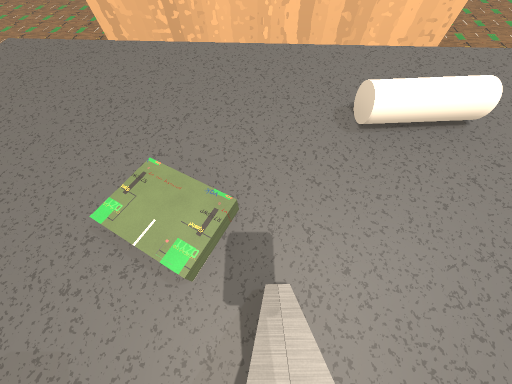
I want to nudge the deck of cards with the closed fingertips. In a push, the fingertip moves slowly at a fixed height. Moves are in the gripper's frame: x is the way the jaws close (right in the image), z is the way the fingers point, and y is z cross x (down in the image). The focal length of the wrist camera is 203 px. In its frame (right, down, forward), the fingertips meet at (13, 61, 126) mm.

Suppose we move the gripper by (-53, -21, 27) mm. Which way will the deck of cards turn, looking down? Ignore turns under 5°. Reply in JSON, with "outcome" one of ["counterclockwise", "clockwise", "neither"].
{"outcome": "neither"}

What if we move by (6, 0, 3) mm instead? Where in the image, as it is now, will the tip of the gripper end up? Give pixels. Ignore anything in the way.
(286, 286)

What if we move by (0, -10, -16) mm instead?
(280, 302)
